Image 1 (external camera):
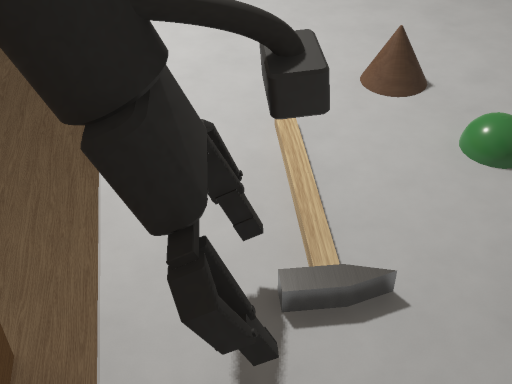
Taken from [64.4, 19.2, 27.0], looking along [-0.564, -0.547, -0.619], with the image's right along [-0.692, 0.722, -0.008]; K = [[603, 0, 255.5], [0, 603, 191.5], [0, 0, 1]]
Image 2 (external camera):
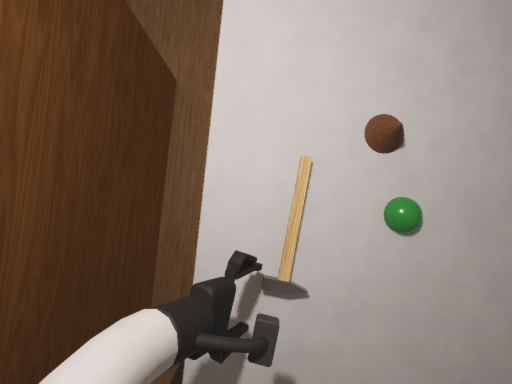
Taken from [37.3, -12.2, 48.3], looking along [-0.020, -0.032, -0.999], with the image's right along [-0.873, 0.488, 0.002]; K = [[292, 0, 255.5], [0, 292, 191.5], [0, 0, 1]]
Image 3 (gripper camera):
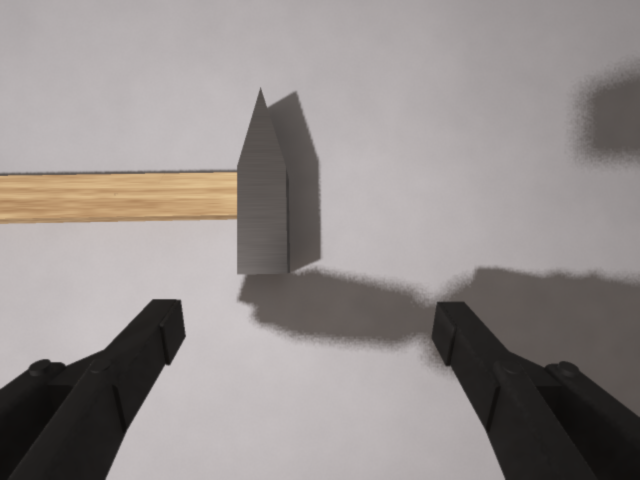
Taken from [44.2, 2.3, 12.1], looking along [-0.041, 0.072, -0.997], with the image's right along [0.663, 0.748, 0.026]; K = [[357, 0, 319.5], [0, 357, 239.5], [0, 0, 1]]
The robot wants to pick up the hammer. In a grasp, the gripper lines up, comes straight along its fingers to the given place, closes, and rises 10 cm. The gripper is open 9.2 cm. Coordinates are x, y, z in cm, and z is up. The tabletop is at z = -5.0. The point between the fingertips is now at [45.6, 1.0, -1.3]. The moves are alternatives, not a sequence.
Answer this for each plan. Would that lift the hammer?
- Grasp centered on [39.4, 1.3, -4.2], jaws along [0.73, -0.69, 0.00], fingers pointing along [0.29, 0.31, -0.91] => Yes.
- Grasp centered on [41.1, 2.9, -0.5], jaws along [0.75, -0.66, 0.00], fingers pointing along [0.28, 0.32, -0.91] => No.
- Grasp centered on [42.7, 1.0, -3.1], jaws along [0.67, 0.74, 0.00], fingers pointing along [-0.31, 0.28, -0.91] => Yes.
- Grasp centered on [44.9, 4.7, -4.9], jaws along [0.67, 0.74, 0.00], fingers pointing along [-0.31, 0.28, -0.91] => No.
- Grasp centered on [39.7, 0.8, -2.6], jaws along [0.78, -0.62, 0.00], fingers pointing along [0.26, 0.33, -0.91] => No.
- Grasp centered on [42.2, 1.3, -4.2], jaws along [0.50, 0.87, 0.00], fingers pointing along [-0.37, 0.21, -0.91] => Yes.
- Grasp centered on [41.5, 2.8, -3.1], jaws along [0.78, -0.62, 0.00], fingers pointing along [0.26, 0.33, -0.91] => No.
